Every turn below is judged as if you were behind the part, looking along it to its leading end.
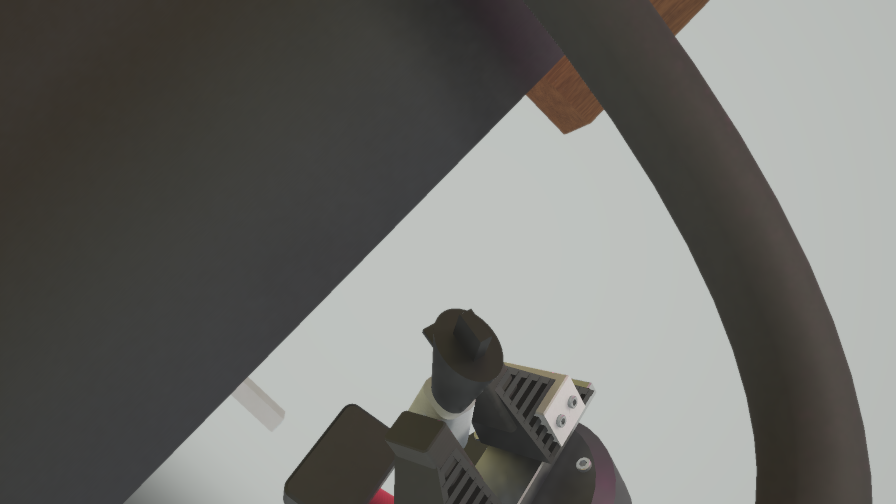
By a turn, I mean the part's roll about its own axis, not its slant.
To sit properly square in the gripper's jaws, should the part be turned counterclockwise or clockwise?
Clockwise
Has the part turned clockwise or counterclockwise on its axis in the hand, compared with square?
Counterclockwise
